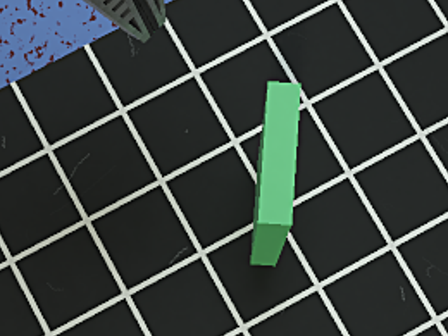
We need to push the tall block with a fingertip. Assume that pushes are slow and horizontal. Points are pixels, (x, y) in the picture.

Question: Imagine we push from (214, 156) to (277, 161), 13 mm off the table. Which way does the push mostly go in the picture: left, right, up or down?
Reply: right

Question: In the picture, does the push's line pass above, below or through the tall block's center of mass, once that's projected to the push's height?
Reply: Above it

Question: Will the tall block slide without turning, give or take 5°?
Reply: No
